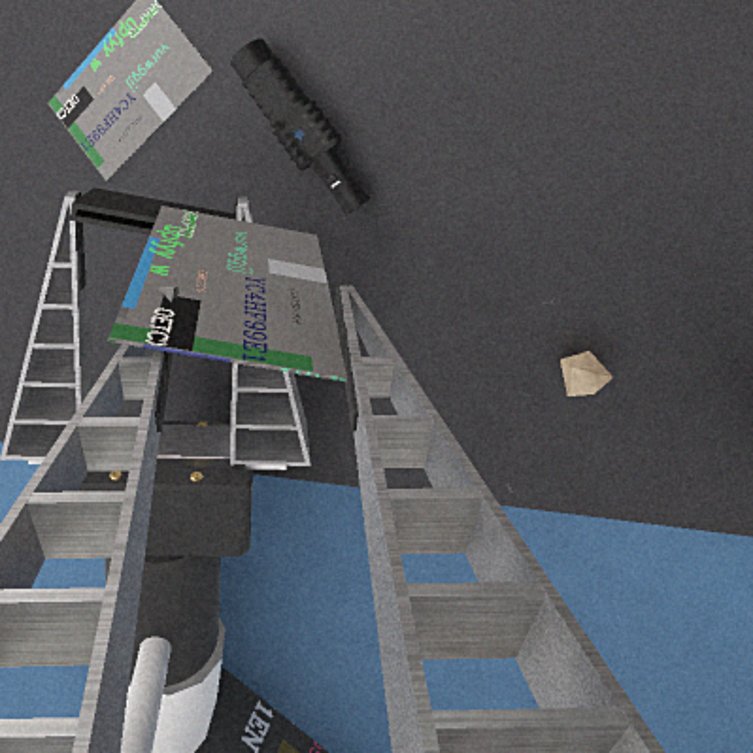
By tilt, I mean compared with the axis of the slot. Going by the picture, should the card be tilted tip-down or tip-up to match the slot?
tip-down
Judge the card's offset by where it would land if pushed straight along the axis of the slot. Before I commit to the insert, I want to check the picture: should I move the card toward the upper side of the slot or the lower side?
Move it toward the lower side in the picture.
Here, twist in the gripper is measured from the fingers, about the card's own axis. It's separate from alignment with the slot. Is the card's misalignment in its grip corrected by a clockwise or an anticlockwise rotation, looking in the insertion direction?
Anticlockwise
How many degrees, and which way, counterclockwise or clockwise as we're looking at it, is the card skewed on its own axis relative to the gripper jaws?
11.5 degrees clockwise
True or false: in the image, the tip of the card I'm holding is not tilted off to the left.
True
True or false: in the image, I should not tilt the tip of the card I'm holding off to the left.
False
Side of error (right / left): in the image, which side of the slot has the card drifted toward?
Right
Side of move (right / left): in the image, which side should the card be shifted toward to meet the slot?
Left
